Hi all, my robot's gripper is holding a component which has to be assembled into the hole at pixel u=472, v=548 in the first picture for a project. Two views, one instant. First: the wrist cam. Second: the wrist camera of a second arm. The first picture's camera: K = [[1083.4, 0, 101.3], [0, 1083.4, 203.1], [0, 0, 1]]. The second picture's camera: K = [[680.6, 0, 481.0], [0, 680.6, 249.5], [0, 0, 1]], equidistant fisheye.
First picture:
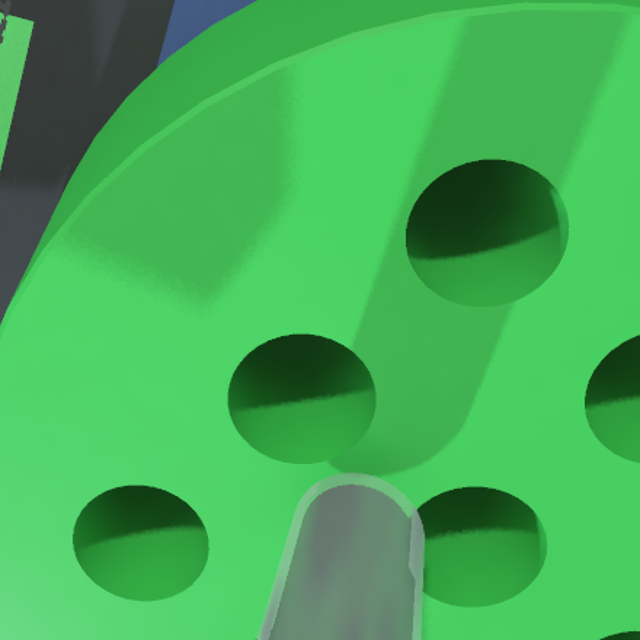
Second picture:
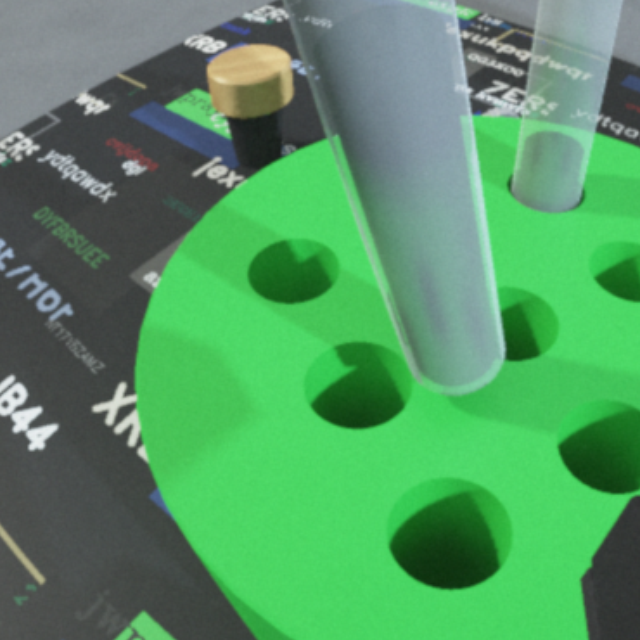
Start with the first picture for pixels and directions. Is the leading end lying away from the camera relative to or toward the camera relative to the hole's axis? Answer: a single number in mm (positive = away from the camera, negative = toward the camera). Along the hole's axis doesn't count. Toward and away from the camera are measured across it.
-10.5
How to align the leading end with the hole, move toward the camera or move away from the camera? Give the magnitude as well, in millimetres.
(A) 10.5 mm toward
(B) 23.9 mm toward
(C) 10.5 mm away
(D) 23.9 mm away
C
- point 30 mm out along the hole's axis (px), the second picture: (531,201)
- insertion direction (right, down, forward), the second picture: [-0.09, 0.74, 0.67]
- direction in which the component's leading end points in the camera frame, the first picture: [0.30, -0.17, 0.94]
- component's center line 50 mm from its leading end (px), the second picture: (401,134)
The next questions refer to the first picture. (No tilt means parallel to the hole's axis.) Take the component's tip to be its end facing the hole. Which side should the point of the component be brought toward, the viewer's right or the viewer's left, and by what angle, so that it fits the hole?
The viewer's left, 8°
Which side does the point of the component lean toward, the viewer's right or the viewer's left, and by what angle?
The viewer's right, 8°
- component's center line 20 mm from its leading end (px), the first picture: (345,608)
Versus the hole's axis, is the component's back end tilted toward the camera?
yes
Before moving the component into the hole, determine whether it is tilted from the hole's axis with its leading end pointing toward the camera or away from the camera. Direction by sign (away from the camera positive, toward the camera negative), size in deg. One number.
+11
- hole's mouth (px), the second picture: (509,322)
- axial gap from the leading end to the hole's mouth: 6.1 mm
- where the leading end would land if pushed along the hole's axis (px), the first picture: (353,503)
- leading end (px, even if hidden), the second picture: (456,355)
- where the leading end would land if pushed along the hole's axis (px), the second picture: (454,376)
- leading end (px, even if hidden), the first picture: (358,530)
